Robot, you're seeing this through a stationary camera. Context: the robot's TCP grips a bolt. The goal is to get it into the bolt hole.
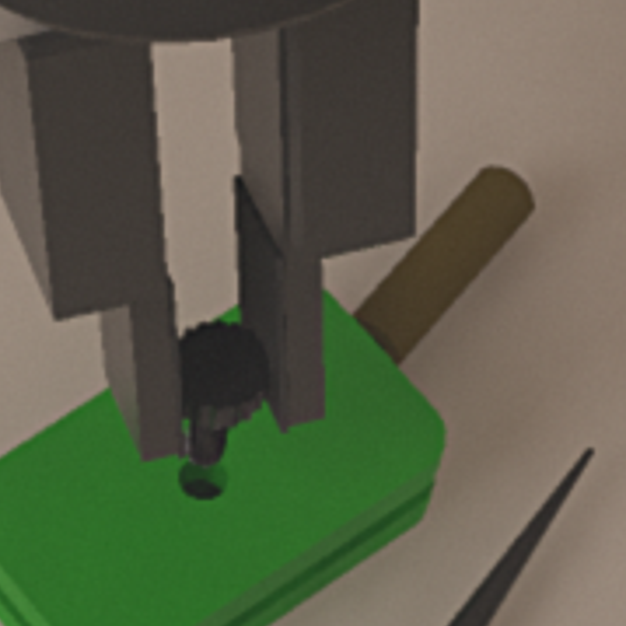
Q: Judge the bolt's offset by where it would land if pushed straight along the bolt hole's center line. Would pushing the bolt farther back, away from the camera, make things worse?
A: No

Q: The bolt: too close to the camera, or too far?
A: Too close

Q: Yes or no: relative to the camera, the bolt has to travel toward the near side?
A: No
